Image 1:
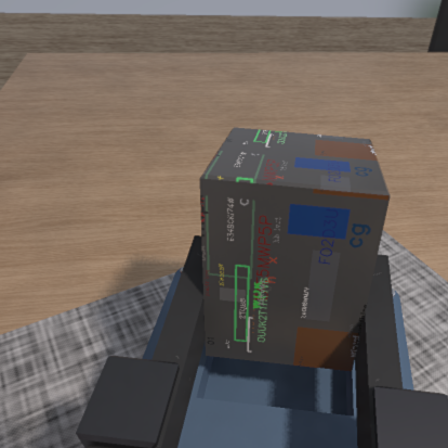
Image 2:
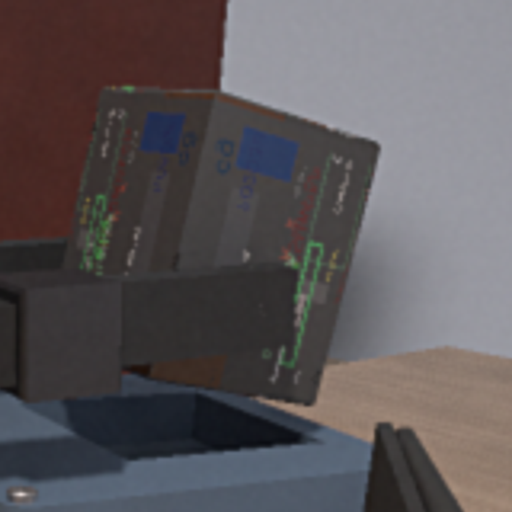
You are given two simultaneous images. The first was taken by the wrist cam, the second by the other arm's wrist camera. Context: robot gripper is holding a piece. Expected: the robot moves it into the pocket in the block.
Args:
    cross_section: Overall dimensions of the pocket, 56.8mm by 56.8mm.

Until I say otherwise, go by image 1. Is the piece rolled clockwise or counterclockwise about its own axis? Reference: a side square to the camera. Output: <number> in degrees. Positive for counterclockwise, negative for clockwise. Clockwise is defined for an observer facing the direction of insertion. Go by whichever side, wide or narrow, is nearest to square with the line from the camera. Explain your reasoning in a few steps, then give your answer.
Across its lower end, its midline runs from (222, 312) to (345, 325)
Square to the camera, that would run from (221, 313) to (345, 324)
So it's rolled about 1° clockwise
So: -1
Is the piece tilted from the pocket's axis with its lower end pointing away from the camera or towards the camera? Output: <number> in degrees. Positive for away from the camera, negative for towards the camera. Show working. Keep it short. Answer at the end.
Lower end at (283, 318)
50 mm back along its center line: (294, 199)
If it were straight, that would be at (293, 214)
The difference has a component of 16.8 px away from the camera
At about 1.81 px/mm, that's 16.8 / 1.81 = 9.3 mm
Its back end leans asin(9.3 / 50) = 11° that way, so its lower end points towards the camera
So: -11
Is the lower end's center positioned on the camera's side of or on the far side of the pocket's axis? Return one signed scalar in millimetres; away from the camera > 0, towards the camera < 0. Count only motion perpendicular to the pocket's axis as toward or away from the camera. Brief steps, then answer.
Image 1: lower end at (283, 318), pocket at (281, 343)
Image 2: lower end at (176, 373), pocket at (166, 422)
Let g be the gap along the axis, d the offset away from image 1's camera, and s the offset to the right in image 1
s ≈ -0.1 mm
In image 1 it looks 9.3 mm out along the axis: 0.61 g + 0.8 d = 9.3
In image 2 it looks 12.5 mm out along the axis: 0.97 g + 0.13 d - 0.2 s = 12.5
Solving: g = 12.6 mm, d = 2.0 mm
So: 2.0
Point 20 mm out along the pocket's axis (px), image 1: (284, 310)
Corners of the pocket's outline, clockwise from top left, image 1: (225, 286), (349, 299), (353, 416), (196, 397)
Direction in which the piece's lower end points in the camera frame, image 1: [-0.06, 0.84, 0.54]
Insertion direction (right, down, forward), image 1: [-0.05, 0.73, 0.68]
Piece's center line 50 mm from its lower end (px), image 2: (223, 176)
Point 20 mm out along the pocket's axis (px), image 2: (172, 344)
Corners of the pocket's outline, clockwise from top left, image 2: (16, 403), (196, 391), (324, 442), (128, 461)
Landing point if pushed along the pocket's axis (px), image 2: (172, 421)
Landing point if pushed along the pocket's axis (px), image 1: (281, 338)
